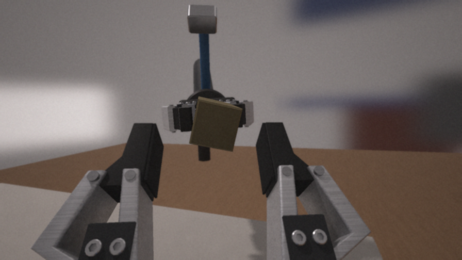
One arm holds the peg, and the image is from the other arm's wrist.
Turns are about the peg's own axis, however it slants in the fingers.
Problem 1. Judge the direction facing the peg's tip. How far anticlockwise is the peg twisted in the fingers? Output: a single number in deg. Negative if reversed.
-16
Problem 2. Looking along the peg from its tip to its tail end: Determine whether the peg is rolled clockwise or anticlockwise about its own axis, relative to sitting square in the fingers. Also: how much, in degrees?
16° clockwise
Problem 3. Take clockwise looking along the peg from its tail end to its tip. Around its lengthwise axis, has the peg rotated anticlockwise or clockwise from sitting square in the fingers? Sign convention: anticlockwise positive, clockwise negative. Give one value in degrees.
+16
